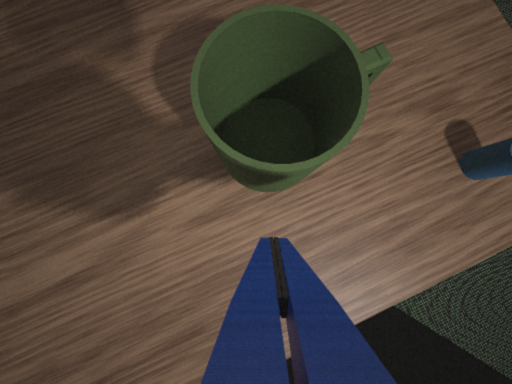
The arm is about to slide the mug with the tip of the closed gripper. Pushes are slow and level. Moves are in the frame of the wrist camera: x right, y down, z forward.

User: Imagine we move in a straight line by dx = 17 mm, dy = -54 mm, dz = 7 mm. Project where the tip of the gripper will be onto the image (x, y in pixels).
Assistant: (305, 135)

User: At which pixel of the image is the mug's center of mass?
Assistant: (278, 123)

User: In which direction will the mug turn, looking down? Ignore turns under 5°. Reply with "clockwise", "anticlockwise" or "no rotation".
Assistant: anticlockwise
